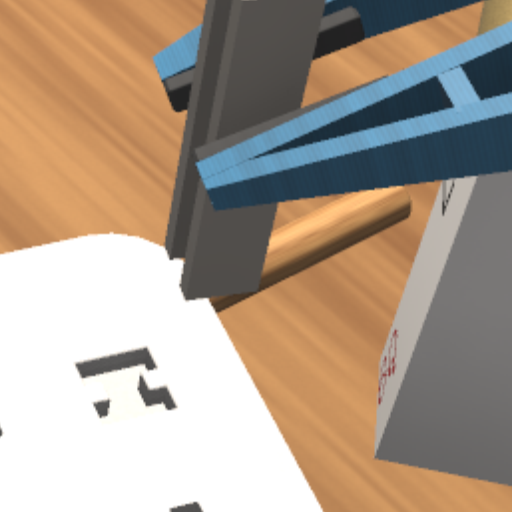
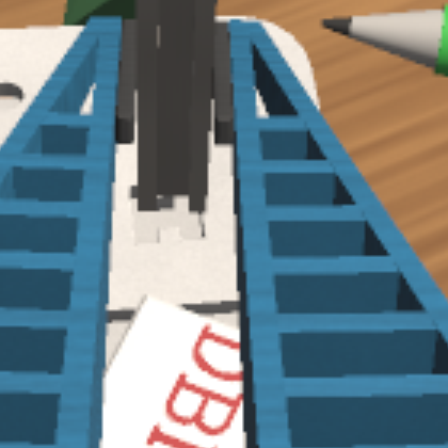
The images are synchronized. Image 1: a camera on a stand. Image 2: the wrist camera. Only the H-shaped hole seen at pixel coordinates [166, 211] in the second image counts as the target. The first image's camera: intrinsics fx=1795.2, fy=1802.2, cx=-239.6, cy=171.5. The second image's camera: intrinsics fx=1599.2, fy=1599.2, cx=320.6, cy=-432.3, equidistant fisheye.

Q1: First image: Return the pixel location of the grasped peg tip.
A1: (210, 268)

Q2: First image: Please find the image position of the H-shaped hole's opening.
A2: (125, 385)

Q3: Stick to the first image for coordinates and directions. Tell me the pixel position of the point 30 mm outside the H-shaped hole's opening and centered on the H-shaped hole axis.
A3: (151, 240)

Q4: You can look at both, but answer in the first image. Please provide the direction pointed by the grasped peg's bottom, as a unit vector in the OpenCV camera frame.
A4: [0.05, 0.69, 0.73]

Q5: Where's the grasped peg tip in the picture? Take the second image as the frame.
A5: (172, 184)

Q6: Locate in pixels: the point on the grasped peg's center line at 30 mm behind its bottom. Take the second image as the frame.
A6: (175, 55)

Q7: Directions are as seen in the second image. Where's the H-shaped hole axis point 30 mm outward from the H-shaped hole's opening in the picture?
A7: (166, 100)

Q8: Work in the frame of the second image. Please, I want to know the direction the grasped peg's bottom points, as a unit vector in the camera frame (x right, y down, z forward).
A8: [-0.08, 0.82, 0.56]

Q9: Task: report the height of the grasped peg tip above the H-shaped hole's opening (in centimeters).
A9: 2.2 cm

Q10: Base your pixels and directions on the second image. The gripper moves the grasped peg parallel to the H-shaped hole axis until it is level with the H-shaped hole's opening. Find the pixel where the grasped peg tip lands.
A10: (172, 261)

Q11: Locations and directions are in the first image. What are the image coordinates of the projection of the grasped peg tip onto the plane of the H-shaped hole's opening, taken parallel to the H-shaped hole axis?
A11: (187, 371)

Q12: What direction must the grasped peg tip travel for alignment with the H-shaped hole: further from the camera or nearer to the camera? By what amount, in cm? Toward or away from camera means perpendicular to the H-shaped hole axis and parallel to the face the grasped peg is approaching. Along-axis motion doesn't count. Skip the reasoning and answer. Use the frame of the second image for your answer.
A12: Further, 0.9 cm

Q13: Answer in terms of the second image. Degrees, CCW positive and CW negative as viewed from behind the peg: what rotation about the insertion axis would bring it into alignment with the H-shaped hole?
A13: 6°

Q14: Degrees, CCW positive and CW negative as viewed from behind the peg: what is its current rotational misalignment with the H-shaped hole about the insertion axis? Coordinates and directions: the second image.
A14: -6°

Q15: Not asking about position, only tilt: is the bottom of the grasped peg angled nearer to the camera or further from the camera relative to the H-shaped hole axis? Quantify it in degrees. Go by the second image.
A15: Nearer, 1°

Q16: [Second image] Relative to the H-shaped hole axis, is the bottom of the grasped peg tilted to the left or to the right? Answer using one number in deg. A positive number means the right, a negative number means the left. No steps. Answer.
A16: 0

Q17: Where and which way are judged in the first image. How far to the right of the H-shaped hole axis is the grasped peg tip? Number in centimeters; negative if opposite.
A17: +0.8
